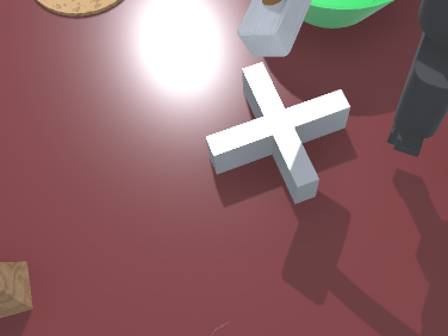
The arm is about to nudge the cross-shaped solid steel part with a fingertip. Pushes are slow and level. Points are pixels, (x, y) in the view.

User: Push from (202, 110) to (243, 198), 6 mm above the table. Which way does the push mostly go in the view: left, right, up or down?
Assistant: down

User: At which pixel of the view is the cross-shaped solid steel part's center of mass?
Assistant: (278, 132)

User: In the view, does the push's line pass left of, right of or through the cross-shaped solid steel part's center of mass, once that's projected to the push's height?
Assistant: Left of it

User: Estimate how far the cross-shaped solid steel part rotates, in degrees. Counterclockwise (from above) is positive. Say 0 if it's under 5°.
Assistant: 43
